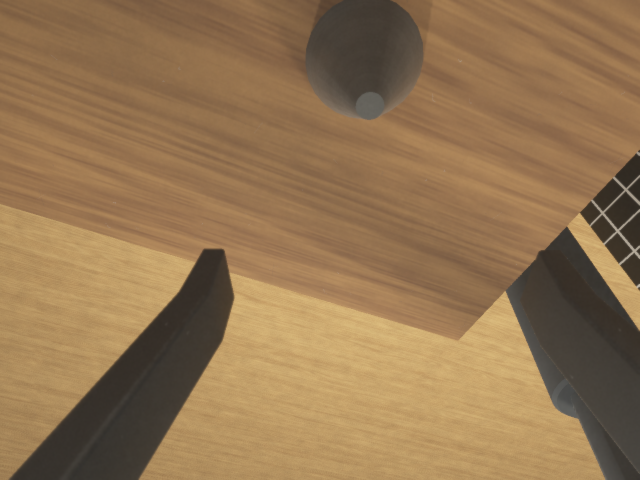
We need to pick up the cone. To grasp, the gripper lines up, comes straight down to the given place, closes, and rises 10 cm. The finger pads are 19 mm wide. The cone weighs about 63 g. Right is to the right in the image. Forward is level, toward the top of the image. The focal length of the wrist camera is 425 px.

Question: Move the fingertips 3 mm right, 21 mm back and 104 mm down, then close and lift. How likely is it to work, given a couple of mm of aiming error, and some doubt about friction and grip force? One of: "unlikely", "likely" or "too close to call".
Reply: unlikely
